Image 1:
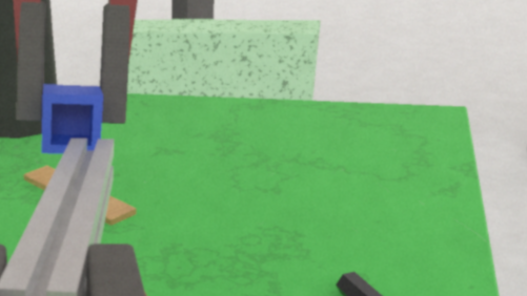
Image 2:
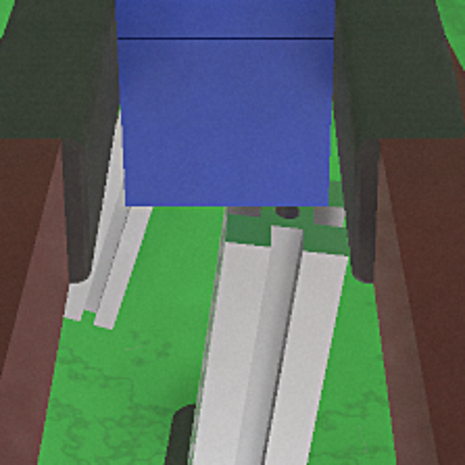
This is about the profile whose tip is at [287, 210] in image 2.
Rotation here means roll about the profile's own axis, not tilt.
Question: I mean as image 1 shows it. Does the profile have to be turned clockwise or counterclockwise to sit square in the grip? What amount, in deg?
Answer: 0 degrees
